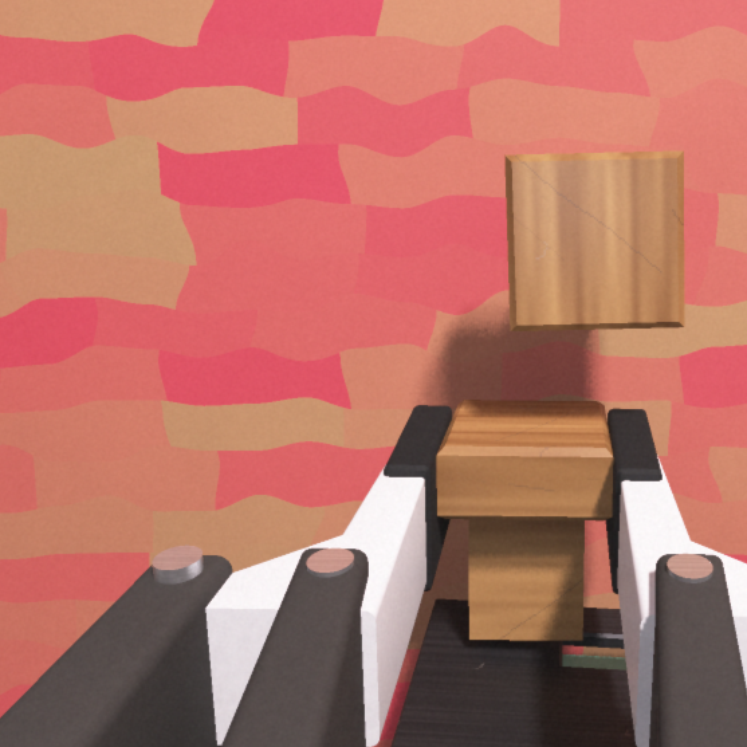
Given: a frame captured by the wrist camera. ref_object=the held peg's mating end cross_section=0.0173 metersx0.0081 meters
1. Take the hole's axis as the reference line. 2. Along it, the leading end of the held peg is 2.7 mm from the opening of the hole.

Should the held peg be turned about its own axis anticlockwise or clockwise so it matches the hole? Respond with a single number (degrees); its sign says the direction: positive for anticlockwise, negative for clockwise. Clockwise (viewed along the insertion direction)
-0.1
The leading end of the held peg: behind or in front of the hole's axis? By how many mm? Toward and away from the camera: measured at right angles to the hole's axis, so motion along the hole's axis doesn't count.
Behind, 0.5 mm
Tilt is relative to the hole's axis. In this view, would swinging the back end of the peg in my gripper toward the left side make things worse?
Yes
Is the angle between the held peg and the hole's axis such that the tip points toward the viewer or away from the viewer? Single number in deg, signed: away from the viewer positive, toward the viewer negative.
1.7
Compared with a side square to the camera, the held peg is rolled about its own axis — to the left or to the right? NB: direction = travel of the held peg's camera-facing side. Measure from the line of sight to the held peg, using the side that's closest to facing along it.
Left
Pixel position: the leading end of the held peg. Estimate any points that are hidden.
(527, 625)
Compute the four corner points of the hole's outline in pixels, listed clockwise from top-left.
(562, 632), (673, 639), (681, 671), (562, 664)
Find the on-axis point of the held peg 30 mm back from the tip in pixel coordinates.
(528, 441)
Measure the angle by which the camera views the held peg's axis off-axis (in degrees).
59.1°
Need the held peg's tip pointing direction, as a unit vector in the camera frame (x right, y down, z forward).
[-0.01, 0.99, 0.15]
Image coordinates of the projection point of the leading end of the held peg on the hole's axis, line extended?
(621, 634)
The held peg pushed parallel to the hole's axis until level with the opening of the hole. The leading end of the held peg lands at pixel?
(526, 641)
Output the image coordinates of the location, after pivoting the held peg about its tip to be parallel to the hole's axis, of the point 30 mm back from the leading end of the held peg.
(538, 440)
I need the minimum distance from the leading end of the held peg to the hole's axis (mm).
14.8 mm
